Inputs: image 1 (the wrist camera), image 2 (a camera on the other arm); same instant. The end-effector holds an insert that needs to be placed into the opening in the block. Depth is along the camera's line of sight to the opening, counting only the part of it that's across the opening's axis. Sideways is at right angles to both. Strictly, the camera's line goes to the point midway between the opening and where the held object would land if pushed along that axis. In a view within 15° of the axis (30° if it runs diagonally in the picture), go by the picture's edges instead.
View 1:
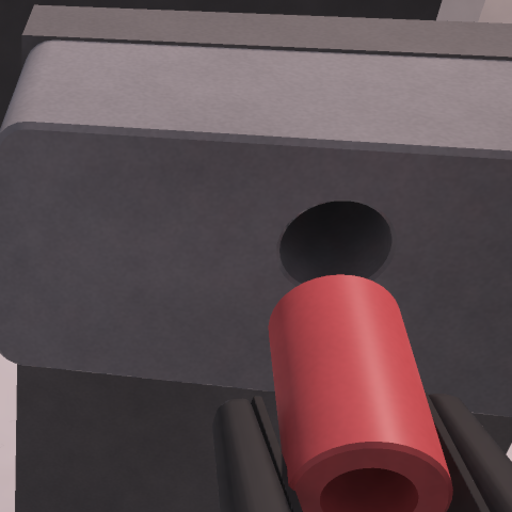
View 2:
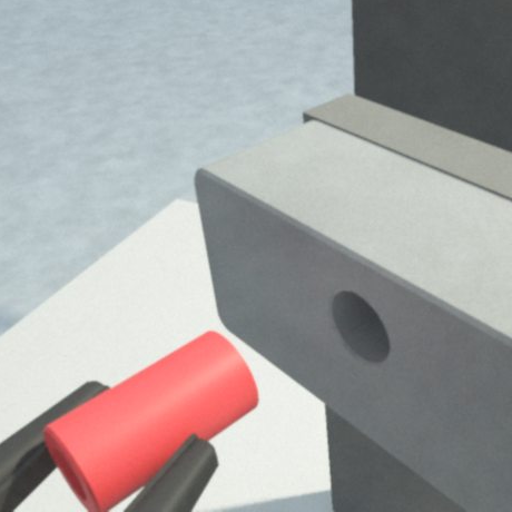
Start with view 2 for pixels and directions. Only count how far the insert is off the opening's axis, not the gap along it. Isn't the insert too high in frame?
Yes
